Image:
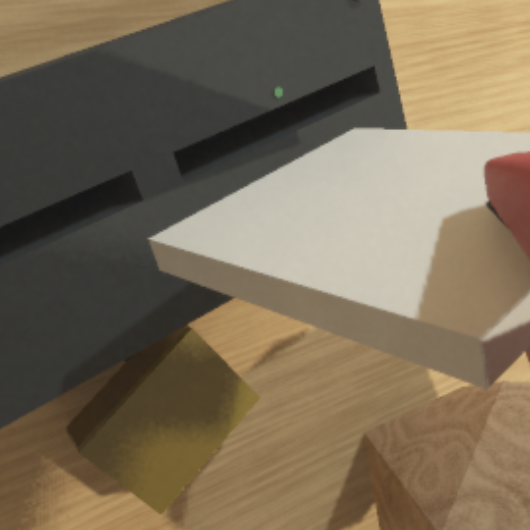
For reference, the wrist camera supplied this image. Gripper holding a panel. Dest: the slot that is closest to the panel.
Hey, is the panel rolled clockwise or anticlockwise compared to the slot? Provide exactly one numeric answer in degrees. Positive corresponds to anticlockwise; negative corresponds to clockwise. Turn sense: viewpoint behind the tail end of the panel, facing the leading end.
-1
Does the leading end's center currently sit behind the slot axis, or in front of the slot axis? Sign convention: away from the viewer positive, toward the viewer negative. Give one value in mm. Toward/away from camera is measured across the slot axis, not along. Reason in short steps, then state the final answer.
Leading end at [266, 191], slot at [285, 119]
Gap along the axis ≈ 12.6 mm
Pushed straight in, it lands at [233, 183]
Its miss has a component of 42.5 px toward the viewer
Scale that way ≈ 4.28 px/mm
Offset = 42.5 / 4.28 = 9.9 mm
Final answer: -9.9
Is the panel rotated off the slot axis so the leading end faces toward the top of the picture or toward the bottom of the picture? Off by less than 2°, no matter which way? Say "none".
Down
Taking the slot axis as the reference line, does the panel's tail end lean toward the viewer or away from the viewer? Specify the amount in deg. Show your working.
Leading end at [266, 191]
30 mm back along its center line: [398, 211]
If it were straight, that would be at [375, 218]
The difference has a component of 22.7 px away from the viewer
At about 5.23 px/mm, that's 22.7 / 5.23 = 4.3 mm
Its tail end leans asin(4.3 / 30) = 8° that way, so its leading end points toward the viewer
Final answer: 8° away
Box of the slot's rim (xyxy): [173, 65, 380, 182]
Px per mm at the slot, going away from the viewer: 4.1
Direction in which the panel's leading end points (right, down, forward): [-0.62, -0.13, 0.77]
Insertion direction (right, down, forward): [-0.50, -0.17, 0.85]
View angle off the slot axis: 33°
